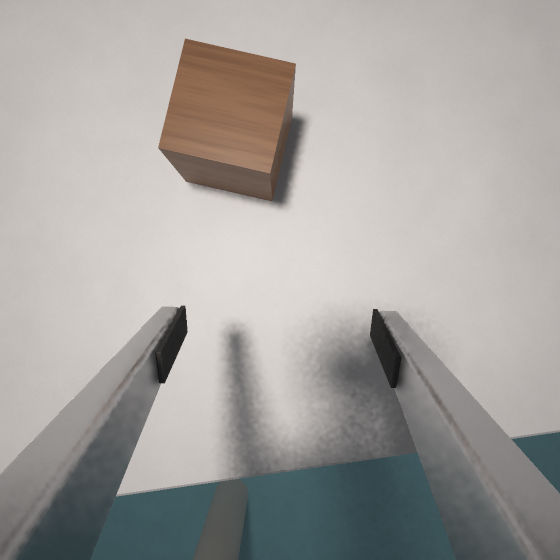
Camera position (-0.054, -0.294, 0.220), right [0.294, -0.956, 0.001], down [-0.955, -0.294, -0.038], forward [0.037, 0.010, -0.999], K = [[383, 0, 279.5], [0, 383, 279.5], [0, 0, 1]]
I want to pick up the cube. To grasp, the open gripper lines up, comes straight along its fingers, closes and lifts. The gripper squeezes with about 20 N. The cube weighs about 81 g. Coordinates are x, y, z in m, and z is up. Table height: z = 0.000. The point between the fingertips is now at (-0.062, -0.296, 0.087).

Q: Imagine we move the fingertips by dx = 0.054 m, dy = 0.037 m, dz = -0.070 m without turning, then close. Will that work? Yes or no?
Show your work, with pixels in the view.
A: Open fingertips: (183, 193) and (302, 195)
Their height above the table: 0.016 m
Way in: clear.
The fingers overlap it by 0.009 m from their tips.
They meet a corner or a slope.
That's too steep for friction to hold.
Answer: No
